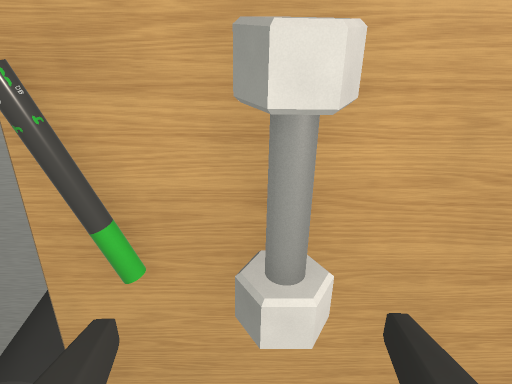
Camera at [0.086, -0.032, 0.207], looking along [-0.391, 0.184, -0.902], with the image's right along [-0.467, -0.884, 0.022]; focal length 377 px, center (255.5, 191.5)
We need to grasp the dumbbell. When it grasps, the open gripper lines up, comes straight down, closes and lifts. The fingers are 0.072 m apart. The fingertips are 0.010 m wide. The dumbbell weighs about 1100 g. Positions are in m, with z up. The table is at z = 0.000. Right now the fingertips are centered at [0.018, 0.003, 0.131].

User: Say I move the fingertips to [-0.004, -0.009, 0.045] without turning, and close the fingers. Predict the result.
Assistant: The fingers miss it, and close on air.

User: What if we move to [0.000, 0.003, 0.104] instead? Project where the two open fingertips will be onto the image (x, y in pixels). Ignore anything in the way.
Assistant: [173, 307] and [377, 303]
